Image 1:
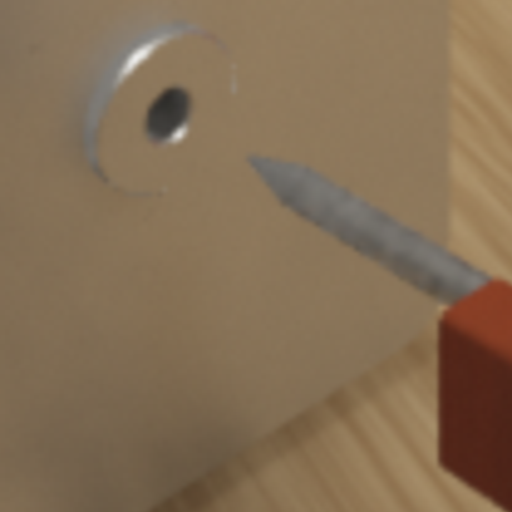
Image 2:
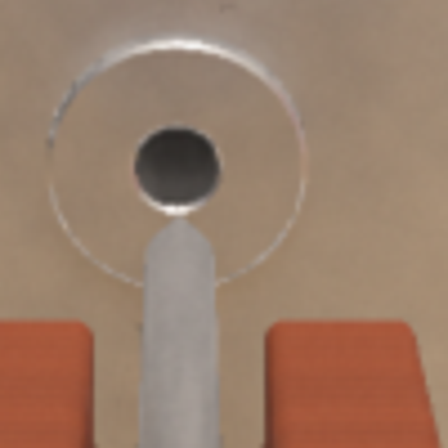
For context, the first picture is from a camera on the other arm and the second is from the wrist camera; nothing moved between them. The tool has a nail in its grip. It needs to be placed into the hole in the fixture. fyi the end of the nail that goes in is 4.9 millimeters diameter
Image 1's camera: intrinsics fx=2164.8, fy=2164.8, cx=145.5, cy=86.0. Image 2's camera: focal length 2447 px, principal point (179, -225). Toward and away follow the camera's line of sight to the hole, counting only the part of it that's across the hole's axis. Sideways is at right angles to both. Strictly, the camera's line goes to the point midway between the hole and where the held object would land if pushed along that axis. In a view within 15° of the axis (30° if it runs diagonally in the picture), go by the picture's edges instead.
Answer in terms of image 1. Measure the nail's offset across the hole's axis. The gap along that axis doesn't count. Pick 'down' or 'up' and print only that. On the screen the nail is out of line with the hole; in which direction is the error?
up
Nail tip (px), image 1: (249, 157)
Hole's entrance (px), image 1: (169, 115)
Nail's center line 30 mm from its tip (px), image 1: (451, 281)
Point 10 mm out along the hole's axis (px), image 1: (228, 151)
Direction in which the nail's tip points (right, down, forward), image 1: [-0.63, -0.39, 0.67]
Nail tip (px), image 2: (179, 221)
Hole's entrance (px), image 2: (176, 168)
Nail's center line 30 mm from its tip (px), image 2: (179, 399)
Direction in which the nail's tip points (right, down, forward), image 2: [0.00, -0.18, 0.98]
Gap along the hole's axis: 13 mm
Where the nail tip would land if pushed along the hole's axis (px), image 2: (179, 159)
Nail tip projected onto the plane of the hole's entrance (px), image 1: (170, 109)
